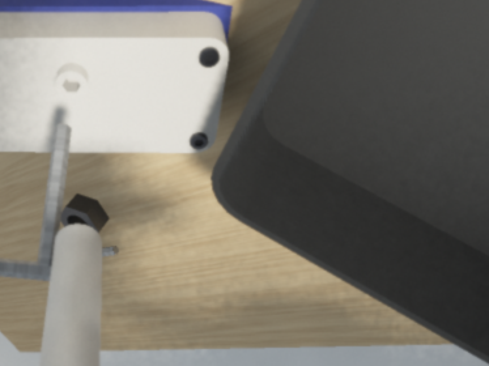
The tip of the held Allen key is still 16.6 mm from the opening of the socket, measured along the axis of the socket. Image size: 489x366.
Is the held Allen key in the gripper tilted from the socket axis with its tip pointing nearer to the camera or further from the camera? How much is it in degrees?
nearer, 30°
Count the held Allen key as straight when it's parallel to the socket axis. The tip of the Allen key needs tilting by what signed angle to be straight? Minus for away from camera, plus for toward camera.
-30°
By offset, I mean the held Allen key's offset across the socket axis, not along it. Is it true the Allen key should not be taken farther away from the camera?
Yes
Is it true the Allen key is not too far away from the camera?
No
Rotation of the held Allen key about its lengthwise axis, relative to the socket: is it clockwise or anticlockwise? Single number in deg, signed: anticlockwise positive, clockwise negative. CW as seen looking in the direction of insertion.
-1
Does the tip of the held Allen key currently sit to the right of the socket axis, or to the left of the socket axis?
left
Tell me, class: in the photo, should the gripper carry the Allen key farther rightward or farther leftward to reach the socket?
It should carry it farther rightward.
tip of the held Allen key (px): (63, 126)
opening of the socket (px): (71, 85)
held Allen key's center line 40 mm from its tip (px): (44, 273)
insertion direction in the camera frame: [0.03, -0.74, 0.67]
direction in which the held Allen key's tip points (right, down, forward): [0.10, -0.97, 0.21]
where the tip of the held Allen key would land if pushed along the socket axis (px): (68, 91)
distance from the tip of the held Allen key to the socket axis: 2.1 mm
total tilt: 30°
